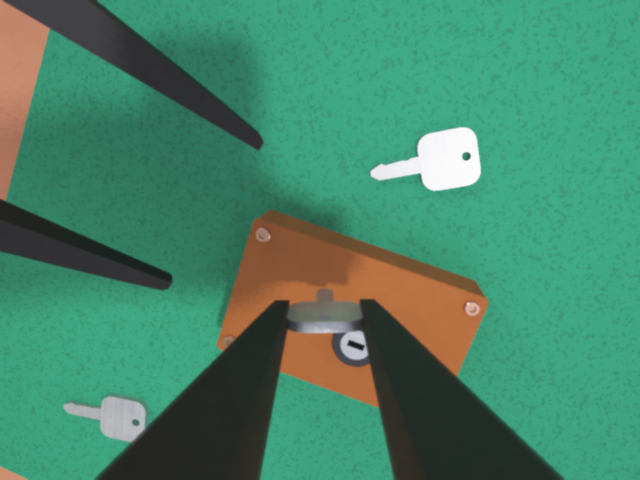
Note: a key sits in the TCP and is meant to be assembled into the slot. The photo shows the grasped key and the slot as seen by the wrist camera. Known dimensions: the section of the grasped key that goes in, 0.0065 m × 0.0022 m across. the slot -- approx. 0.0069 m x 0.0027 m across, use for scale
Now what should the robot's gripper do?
Tilt the key's back end 6 deg to the left and 5 deg further from the camera, pivoting on its leading end. Roll it 19 deg clockwise, as seen from its back end. Shift the key 16.7 mm to the right and 21.3 mm further from the camera. Then guide it straight in.
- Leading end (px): (324, 291)
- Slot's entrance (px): (355, 345)
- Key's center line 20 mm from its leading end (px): (324, 305)
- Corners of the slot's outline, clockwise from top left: (348, 339), (365, 345), (363, 351), (346, 345)
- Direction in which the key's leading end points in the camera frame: [0.01, -0.14, 0.99]
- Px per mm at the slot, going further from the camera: 2.3
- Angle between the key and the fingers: 0 deg
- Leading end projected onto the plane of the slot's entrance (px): (326, 286)
